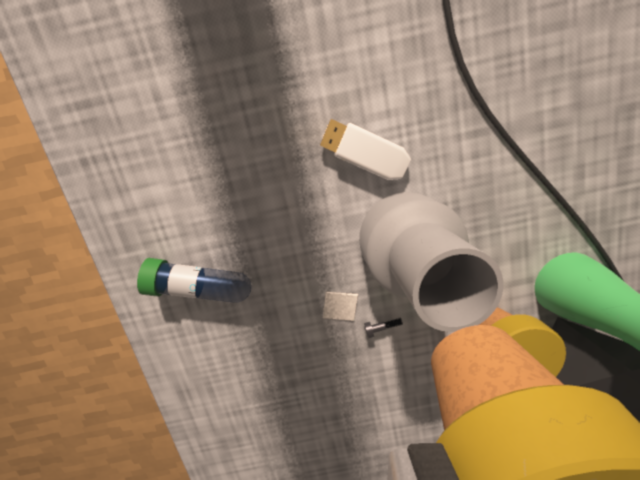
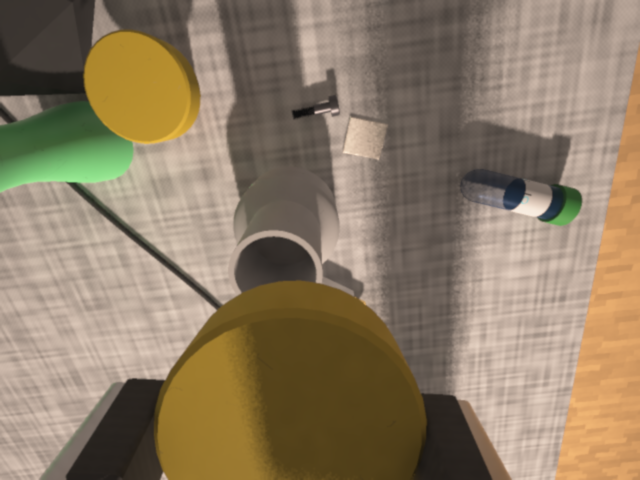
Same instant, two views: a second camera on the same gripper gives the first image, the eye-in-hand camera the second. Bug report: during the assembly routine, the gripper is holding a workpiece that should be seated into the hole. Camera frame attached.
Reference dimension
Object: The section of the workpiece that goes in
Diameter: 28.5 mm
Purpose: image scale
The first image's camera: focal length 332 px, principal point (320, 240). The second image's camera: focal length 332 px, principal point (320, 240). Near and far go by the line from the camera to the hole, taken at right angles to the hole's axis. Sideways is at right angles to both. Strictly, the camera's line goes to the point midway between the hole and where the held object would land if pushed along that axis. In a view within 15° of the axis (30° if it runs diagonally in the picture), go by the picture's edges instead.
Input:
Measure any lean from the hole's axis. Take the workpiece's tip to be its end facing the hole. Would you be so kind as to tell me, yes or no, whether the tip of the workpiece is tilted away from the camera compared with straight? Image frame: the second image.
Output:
Yes
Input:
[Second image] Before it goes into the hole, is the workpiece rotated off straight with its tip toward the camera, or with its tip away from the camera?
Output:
It's rotated with its tip away from the camera.
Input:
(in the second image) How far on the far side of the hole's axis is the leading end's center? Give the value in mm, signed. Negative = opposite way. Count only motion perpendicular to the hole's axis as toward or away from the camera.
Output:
-4.4
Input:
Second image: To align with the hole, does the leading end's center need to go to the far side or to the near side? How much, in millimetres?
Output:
4.4 mm to the far side
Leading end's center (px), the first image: (471, 356)
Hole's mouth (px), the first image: (458, 291)
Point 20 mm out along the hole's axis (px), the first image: (485, 319)
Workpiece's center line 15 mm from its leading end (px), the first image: (500, 406)
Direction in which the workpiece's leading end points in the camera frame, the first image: [-0.03, -0.46, 0.89]
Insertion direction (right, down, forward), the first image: [-0.03, -0.28, 0.96]
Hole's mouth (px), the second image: (275, 274)
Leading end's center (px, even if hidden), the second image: (300, 324)
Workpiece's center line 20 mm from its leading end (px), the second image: (296, 368)
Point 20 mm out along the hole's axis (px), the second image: (267, 306)
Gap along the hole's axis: 33.0 mm
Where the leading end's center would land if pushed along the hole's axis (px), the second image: (304, 267)
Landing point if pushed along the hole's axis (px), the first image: (429, 300)
